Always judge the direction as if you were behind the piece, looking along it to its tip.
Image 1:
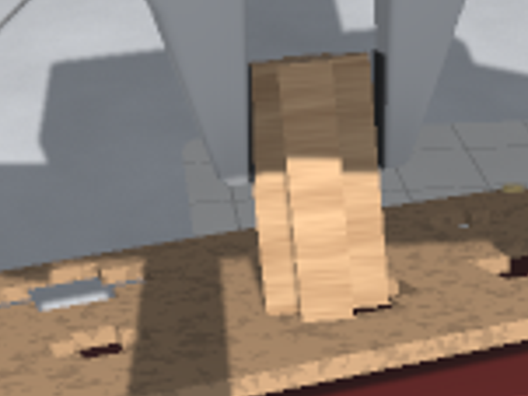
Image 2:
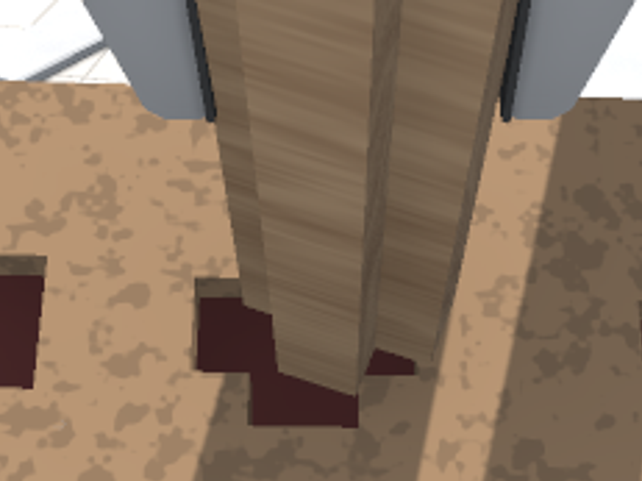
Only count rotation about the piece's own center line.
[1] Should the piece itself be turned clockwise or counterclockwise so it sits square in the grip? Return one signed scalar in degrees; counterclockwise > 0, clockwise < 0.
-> +19
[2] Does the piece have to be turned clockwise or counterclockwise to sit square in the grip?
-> counterclockwise
